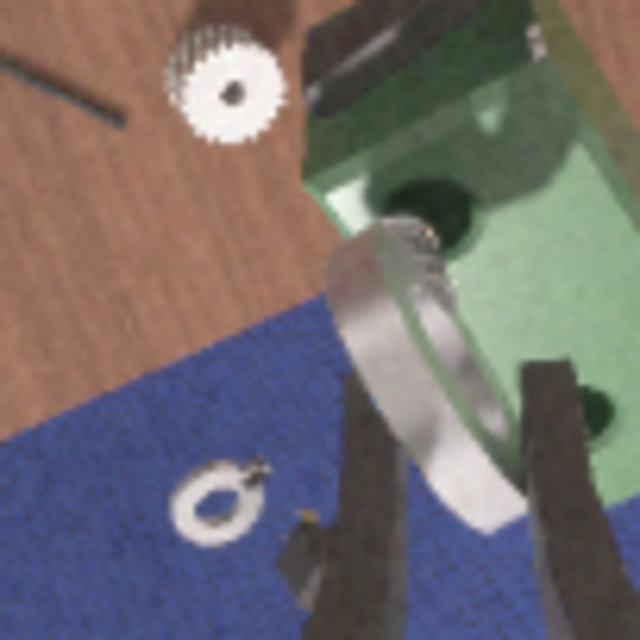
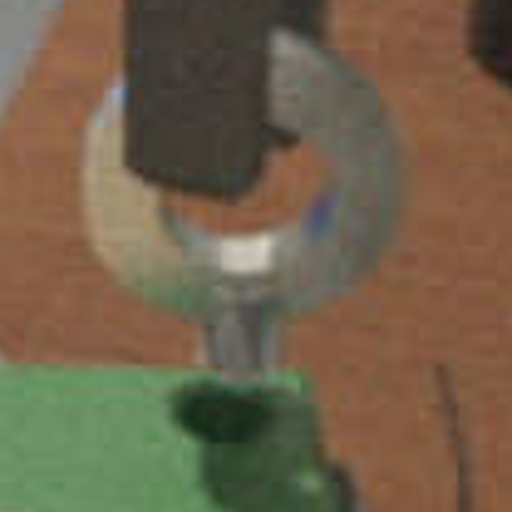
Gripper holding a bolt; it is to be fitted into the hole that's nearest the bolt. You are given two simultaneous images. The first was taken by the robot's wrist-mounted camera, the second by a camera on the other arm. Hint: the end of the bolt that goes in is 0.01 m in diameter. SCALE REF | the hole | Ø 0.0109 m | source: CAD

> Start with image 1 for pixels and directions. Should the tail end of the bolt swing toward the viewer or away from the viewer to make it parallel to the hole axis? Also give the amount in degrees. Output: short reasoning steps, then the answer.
If it were straight, the bolt would be seen about 36° from end-on
It's seen about 36° from end-on
Its tail end leans 36 - 36 = 0°
Answer: 0°

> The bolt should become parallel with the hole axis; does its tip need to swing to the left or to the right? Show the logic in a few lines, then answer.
Tip at [393, 248]
30 mm back along its center line: [448, 417]
If it were straight, that would be at [406, 425]
The difference has a component of 42.1 px to the right
At about 10.22 px/mm, that's 42.1 / 10.22 = 4.1 mm
Its tail end leans asin(4.1 / 30) = 8° that way, so its tip points to the left
Answer: Right
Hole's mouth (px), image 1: [429, 222]
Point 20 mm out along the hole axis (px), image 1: [441, 329]
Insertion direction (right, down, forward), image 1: [0.00, -0.53, 0.85]
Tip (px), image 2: [240, 357]
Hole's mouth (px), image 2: [222, 409]
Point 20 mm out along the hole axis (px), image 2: [233, 254]
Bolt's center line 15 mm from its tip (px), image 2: [242, 250]
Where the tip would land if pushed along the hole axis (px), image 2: [237, 390]
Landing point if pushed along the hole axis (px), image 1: [392, 225]
